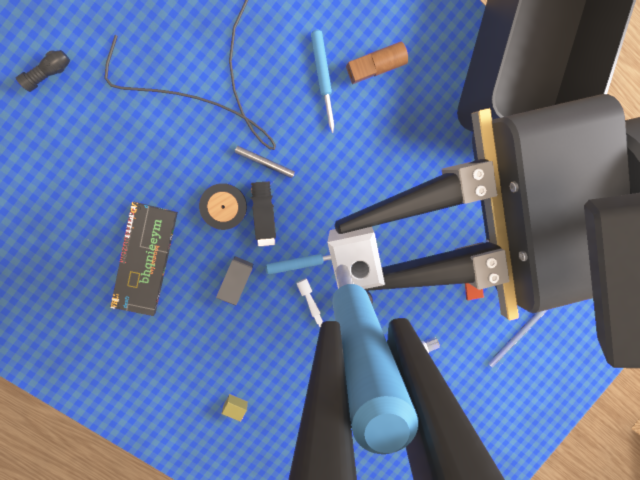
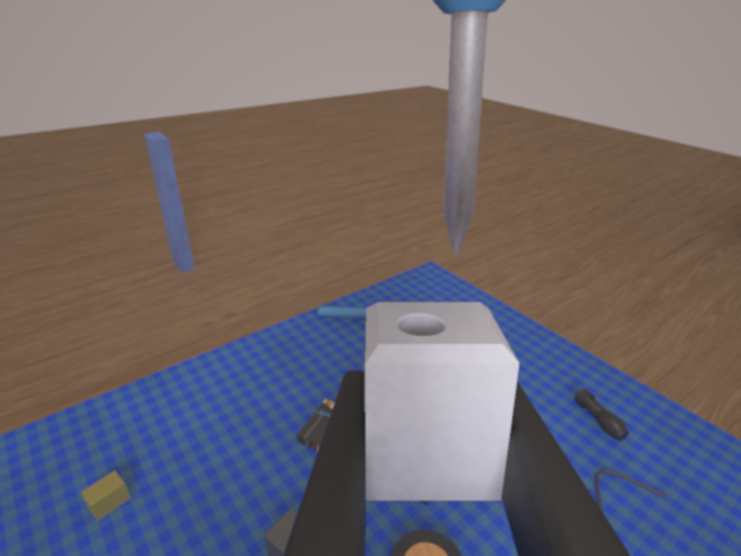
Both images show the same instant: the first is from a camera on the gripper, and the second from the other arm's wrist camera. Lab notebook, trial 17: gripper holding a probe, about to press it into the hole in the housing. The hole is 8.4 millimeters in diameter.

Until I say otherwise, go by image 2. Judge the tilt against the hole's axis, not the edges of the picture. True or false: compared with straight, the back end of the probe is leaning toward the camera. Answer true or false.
true

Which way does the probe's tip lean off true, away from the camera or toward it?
Away

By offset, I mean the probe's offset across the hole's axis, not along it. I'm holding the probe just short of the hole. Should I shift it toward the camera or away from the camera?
I should shift it toward the camera.

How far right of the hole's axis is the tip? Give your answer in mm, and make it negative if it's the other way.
5.6

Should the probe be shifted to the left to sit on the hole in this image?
Yes
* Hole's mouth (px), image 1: [360, 269]
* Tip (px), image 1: [340, 265]
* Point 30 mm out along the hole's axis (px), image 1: [362, 292]
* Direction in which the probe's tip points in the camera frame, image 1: [-0.03, -0.22, 0.98]
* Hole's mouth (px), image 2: [421, 324]
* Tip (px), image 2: [455, 253]
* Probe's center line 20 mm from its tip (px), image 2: [462, 144]
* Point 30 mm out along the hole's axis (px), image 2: [428, 154]
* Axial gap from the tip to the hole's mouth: 11.0 mm
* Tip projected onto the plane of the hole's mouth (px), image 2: [452, 307]
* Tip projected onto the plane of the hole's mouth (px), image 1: [341, 258]

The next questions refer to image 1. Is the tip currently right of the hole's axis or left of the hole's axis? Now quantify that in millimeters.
Left, 8.3 mm

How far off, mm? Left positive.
8.3 mm

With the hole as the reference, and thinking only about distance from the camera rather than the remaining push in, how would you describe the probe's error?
Closer to the camera than the target

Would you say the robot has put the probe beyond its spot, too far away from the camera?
No
